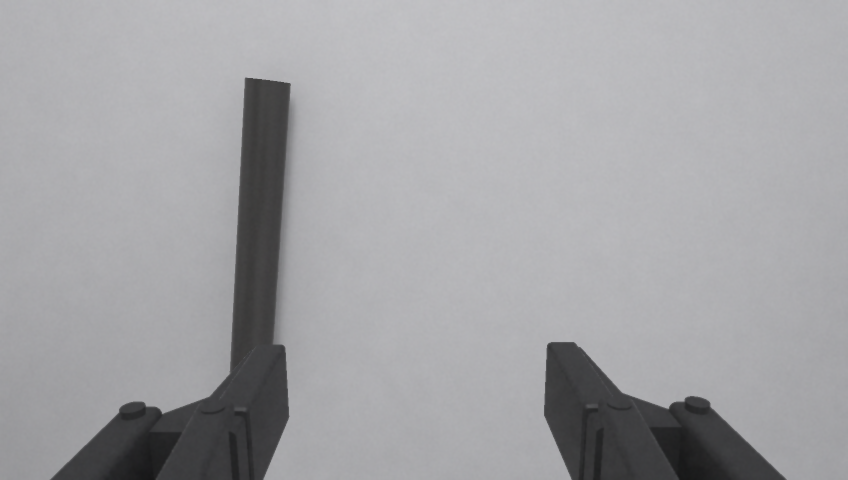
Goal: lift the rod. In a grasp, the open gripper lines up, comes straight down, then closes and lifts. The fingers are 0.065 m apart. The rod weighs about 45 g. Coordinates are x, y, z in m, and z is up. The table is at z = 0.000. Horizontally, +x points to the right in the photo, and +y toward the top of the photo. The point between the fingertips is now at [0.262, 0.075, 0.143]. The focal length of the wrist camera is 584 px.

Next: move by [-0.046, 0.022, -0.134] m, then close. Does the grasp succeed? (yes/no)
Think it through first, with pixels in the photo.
Open fingertips: [248, 211] and [387, 210]
Their height above the table: 0.009 m
Way in: a finger hits the rod at [242, 234].
Answer: no
